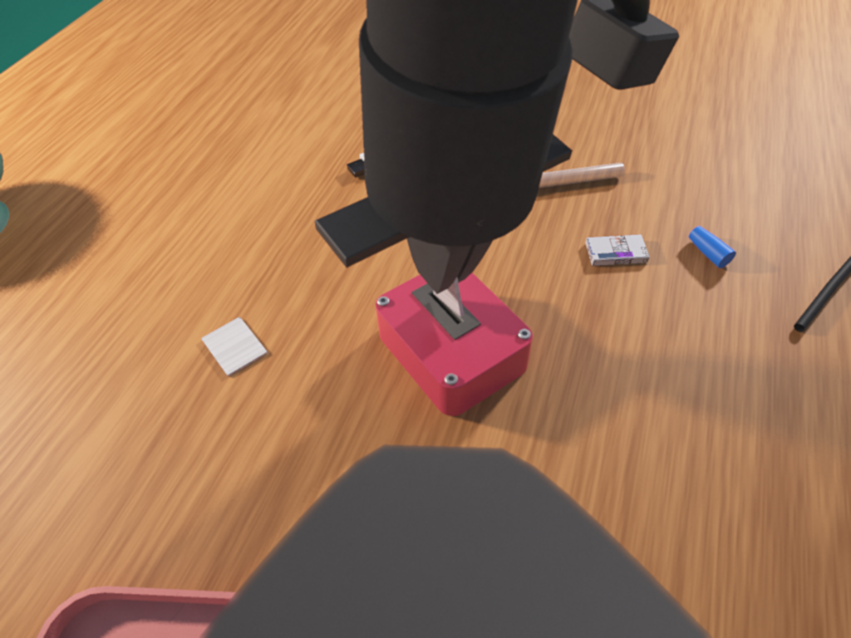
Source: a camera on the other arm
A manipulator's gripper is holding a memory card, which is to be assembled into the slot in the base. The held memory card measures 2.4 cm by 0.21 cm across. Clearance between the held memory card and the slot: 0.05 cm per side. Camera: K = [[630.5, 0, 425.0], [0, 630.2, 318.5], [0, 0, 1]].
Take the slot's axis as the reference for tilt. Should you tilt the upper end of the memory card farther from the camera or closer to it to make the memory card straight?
closer
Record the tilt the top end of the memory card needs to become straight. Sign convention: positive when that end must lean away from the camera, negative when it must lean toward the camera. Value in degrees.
-7°
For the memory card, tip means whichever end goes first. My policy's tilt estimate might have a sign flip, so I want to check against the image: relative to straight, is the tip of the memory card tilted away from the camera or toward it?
The tip is tilted toward the camera.
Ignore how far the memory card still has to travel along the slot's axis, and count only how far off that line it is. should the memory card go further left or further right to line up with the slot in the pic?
further left
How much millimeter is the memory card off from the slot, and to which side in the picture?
2 mm to the right
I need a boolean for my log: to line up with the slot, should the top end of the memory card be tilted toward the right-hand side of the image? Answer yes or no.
yes
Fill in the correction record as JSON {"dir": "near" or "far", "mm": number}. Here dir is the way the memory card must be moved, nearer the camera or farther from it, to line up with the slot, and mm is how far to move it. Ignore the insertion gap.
{"dir": "far", "mm": 2}
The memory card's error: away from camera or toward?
Toward the camera.
